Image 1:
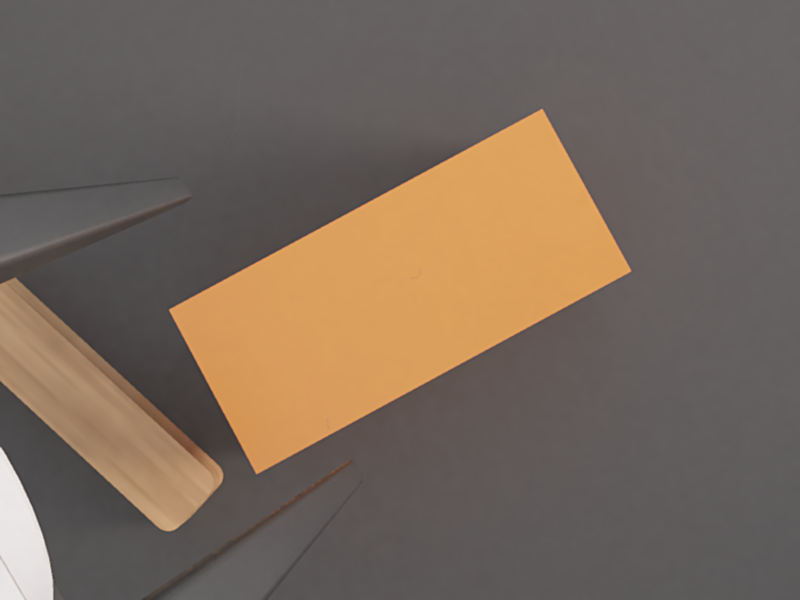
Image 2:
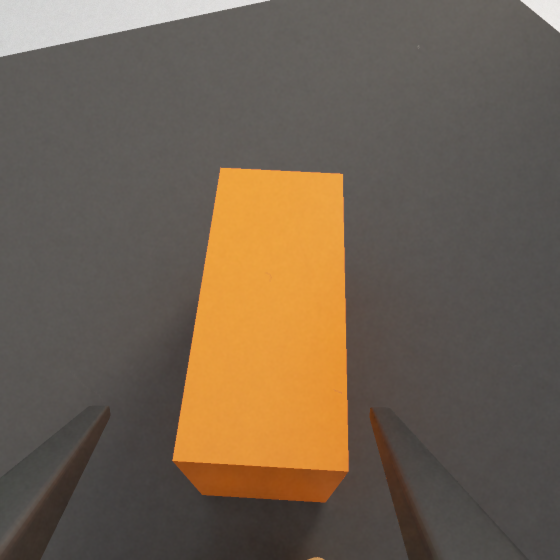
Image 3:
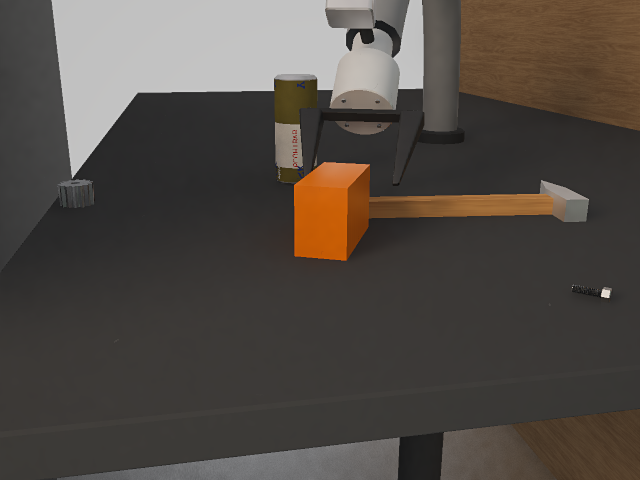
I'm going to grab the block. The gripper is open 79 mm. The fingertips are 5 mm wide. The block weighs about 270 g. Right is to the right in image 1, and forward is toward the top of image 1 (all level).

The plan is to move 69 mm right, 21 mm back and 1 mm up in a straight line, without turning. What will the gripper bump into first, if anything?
The block
